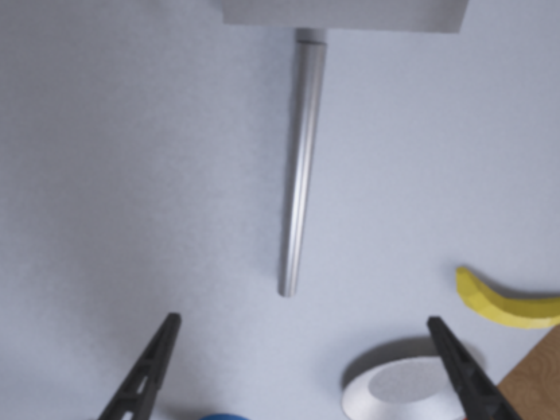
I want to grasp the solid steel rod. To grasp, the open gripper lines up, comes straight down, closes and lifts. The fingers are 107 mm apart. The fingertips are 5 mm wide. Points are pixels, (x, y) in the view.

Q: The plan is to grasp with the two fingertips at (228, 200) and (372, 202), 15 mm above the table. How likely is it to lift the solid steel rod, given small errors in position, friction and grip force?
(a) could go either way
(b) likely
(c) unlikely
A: a
